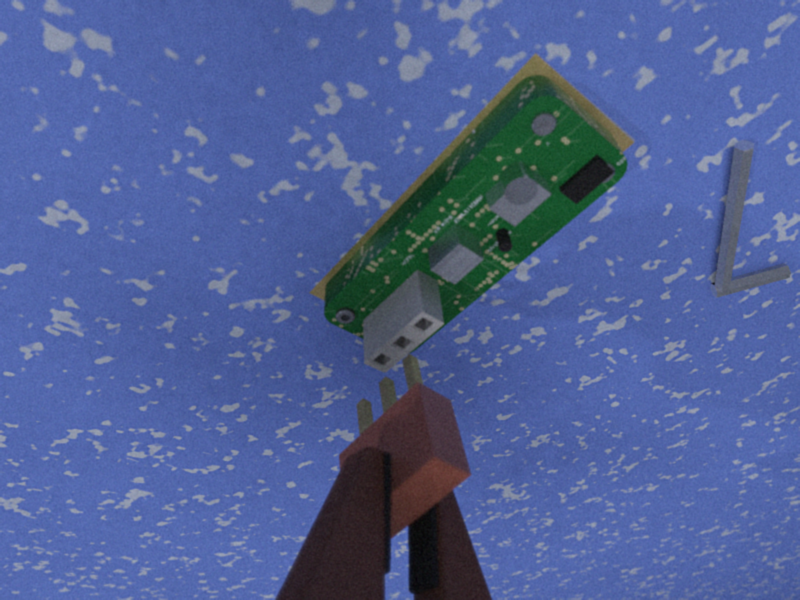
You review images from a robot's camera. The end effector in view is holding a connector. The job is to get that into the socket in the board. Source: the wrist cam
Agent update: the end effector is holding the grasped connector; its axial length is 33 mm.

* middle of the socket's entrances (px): (402, 343)
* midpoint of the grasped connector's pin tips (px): (386, 381)
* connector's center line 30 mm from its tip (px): (404, 493)
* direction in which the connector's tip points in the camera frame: [-0.13, -0.58, 0.80]
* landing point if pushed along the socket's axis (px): (383, 334)
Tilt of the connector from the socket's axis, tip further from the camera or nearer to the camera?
further
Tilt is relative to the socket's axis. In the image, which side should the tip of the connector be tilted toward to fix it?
Right
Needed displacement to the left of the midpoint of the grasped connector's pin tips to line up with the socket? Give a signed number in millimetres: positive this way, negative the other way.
-4.4
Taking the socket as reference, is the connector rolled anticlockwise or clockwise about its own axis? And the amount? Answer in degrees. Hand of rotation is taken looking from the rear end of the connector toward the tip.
clockwise, 3 degrees
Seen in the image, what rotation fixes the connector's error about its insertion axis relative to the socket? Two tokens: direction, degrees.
anticlockwise 3
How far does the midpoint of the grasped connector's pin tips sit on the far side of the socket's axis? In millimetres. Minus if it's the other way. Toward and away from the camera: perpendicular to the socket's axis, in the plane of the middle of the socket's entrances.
-3.7
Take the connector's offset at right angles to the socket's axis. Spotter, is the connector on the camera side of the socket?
Yes
